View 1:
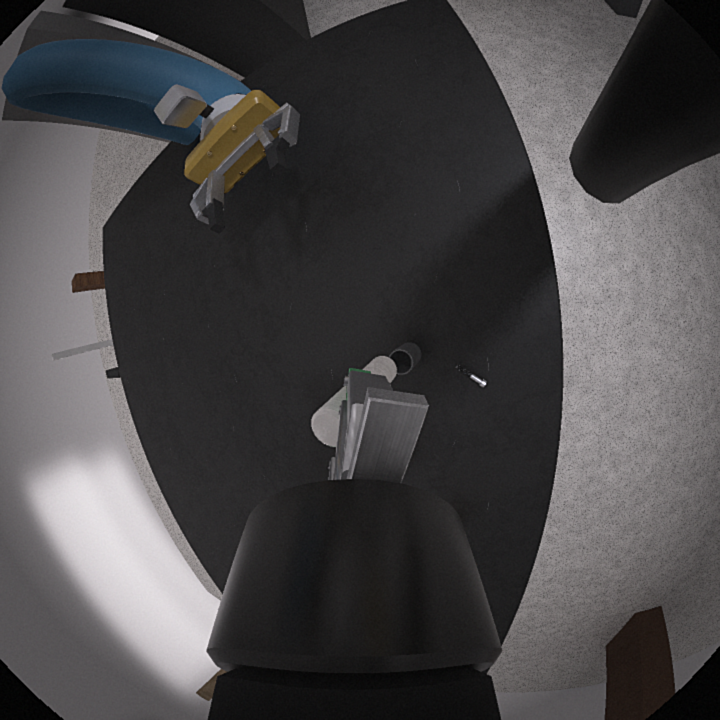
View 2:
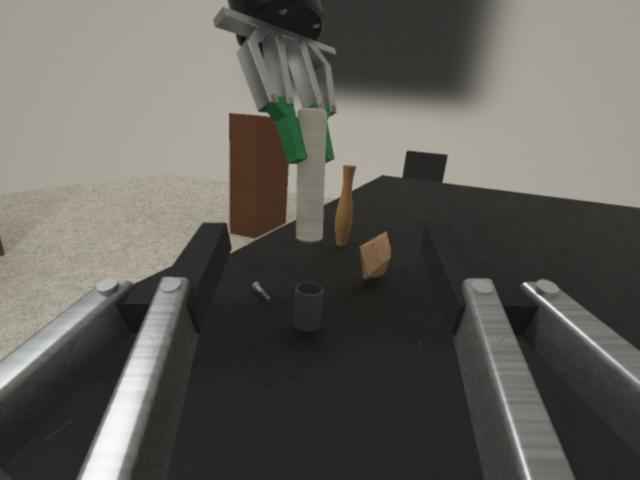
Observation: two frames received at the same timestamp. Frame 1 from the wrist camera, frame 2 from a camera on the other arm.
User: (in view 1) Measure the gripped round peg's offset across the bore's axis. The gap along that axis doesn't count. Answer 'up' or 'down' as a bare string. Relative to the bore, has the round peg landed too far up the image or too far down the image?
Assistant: up

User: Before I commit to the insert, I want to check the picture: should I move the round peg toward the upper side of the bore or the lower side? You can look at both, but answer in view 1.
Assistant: Move it toward the lower side in the picture.

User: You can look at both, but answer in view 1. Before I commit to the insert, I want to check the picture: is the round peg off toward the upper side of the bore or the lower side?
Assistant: It's off toward the upper side in the picture.

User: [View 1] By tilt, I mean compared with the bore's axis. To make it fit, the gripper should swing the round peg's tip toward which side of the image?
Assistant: Right

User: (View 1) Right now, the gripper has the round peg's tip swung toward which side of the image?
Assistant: Left

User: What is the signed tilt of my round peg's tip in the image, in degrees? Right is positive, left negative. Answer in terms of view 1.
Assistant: -4.5°

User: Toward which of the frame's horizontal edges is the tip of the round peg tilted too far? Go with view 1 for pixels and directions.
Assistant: Toward the top edge

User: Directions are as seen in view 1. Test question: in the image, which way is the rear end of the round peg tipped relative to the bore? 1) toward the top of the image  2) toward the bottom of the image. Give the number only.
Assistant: 2
